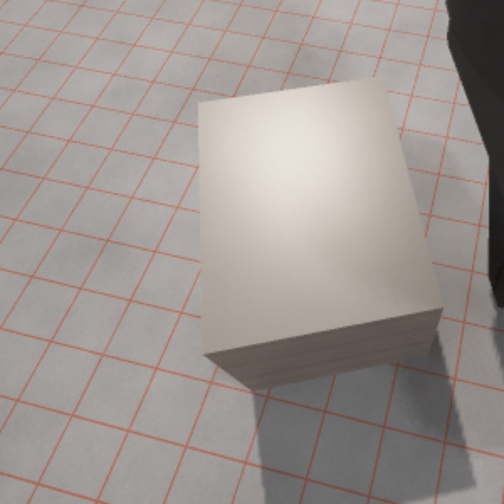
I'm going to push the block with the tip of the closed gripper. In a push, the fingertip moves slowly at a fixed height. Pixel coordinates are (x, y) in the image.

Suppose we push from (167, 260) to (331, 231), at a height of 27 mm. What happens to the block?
It slides along with almost no turn.
